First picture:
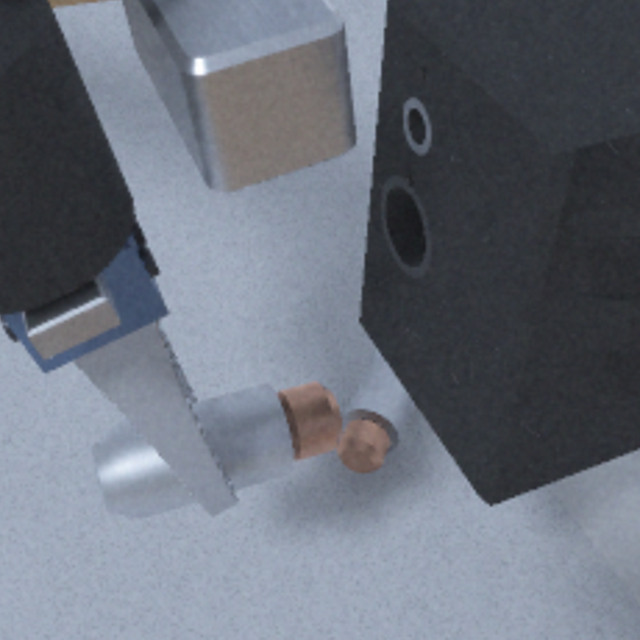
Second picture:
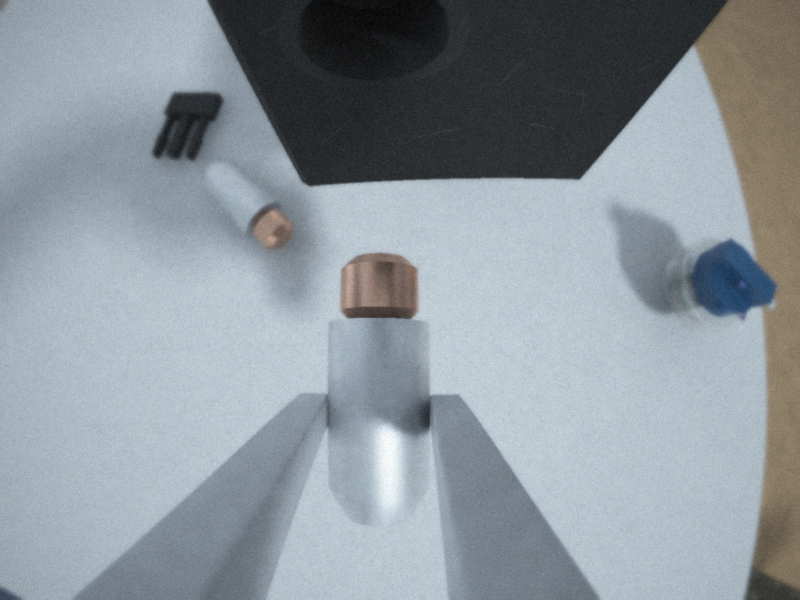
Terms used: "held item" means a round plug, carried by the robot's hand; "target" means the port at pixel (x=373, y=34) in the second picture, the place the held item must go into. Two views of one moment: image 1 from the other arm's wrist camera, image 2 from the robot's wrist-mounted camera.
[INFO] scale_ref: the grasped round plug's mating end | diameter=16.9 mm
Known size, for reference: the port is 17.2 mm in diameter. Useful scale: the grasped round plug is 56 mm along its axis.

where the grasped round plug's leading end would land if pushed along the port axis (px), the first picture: [378, 398]
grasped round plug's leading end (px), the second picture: [379, 259]
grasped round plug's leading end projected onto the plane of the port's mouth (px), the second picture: [378, 207]
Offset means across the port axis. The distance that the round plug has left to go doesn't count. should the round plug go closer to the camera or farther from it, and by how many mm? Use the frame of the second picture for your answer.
closer to the camera, 54.6 mm
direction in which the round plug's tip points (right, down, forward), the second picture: [0.00, -0.99, 0.16]
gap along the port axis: 1.22 cm
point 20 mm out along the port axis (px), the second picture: [375, 191]
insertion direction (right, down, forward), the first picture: [0.91, -0.24, 0.35]
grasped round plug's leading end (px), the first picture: [333, 413]
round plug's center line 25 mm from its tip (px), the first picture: [232, 441]
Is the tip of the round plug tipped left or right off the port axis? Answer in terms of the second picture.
right
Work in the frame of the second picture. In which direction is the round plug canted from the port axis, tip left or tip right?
right
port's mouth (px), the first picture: [405, 227]
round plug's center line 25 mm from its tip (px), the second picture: [378, 375]
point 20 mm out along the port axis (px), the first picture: [316, 250]
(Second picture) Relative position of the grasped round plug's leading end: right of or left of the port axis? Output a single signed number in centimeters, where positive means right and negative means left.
0.03
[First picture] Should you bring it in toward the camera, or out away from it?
In toward the camera
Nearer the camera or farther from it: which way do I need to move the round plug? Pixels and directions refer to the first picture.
Nearer the camera.
